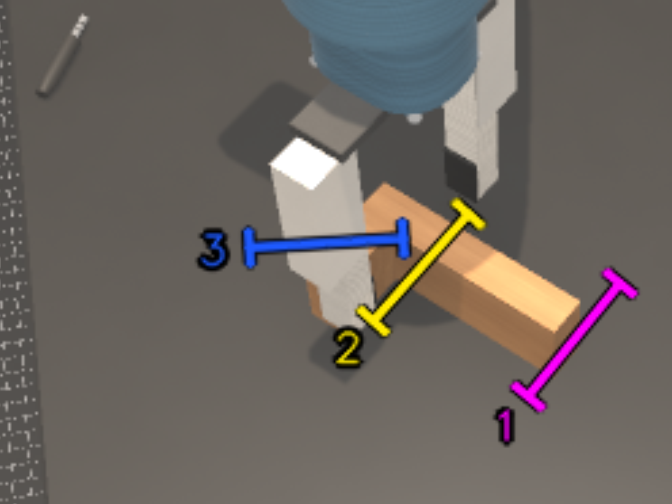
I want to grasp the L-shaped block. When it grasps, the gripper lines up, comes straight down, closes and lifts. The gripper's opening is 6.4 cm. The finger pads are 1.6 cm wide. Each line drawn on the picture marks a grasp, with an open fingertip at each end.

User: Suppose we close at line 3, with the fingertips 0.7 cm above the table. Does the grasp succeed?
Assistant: No
